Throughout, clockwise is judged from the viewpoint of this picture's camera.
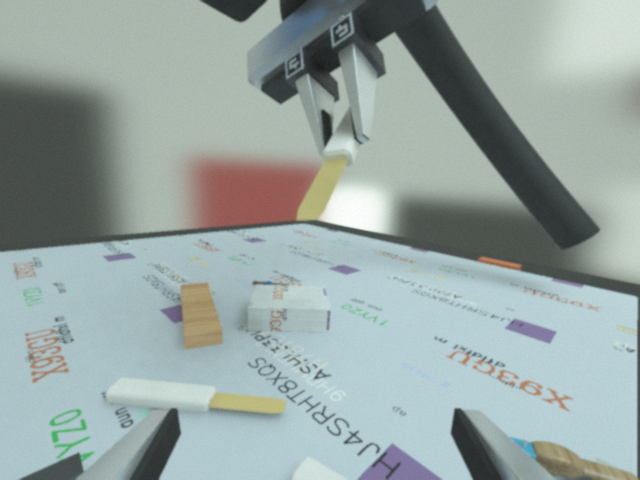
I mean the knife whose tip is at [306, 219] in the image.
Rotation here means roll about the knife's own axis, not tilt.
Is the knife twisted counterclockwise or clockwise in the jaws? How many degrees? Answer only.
clockwise, 17°

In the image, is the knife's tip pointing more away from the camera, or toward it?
toward
